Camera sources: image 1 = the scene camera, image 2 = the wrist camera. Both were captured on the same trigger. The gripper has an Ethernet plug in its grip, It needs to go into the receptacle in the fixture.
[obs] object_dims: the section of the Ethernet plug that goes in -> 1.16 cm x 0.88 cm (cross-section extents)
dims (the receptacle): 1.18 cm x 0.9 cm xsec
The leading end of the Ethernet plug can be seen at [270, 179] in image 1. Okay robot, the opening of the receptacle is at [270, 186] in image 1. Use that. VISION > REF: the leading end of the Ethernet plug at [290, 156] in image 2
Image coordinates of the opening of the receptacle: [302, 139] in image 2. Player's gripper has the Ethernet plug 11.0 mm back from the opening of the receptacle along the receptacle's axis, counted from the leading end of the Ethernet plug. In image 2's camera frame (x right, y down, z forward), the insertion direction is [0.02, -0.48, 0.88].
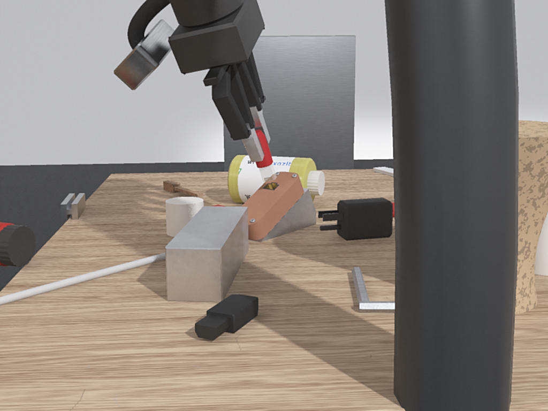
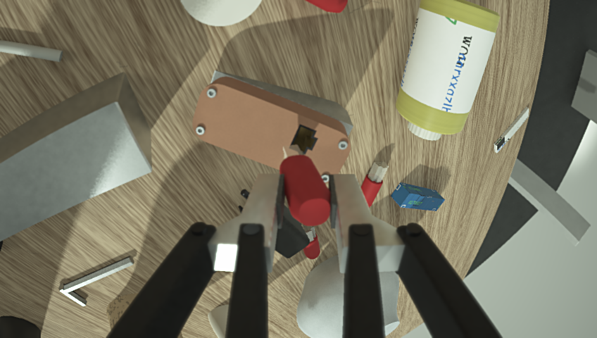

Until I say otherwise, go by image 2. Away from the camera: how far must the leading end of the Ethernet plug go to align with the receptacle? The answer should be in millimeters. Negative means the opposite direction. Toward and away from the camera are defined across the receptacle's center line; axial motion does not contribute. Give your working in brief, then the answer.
Image 2: tip at [290, 156], receptacle at [302, 139]
Image 1: tip at [270, 179], receptacle at [270, 186]
Let g be the gap along the axis, d the offset away from image 2's camera, and s the offset to the right in image 2
s ≈ -5.2 mm
In image 2 it looks 8.1 mm out along the axis: 0.39 g + 0.92 d + 0.04 s = 8.1
In image 1 it looks 6.1 mm out along the axis: 0.86 g - 0.23 d + 0.46 s = 6.1
Solving: g = 11.0 mm, d = 4.4 mm
So: -4.4
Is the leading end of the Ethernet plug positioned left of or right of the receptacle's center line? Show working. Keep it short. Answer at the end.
Tip at [290, 156], receptacle at [302, 139]
Gap along the axis ≈ 11.0 mm
Pushed straight in, it lands at [291, 146]
Its miss has a component of 10.6 px left
Scale that way ≈ 2.04 px/mm
Offset = 10.6 / 2.04 = 5.2 mm
So: left
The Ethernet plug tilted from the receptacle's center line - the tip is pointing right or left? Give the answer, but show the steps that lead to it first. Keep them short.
Tip at [290, 156]
30 mm back along its center line: [304, 188]
If it were straight, that would be at [286, 192]
The difference has a component of 16.9 px right
At about 2.67 px/mm, that's 16.9 / 2.67 = 6.3 mm
Its back end leans asin(6.3 / 30) = 12° that way, so its tip points left
So: left
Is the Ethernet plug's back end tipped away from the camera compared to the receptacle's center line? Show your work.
Tip at [290, 156]
30 mm back along its center line: [304, 188]
If it were straight, that would be at [286, 192]
The difference has a component of 4.2 px towards the camera
At about 2.25 px/mm, that's 4.2 / 2.25 = 1.9 mm
Its back end leans asin(1.9 / 30) = 4° that way, so its tip points away from the camera
So: no
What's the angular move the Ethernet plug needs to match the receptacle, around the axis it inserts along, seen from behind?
24 degrees clockwise
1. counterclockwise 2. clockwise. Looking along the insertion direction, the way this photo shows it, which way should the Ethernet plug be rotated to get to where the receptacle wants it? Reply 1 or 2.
2
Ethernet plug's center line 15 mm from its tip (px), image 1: [265, 164]
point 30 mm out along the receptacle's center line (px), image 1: [261, 160]
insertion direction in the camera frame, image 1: [0.30, 0.79, 0.54]
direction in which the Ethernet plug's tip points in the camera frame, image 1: [0.29, 0.89, 0.34]
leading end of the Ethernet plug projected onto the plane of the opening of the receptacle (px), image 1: [273, 189]
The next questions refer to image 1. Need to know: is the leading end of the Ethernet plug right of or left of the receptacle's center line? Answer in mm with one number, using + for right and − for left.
1.5
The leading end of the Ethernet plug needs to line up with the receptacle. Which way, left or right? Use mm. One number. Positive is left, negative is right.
1.5
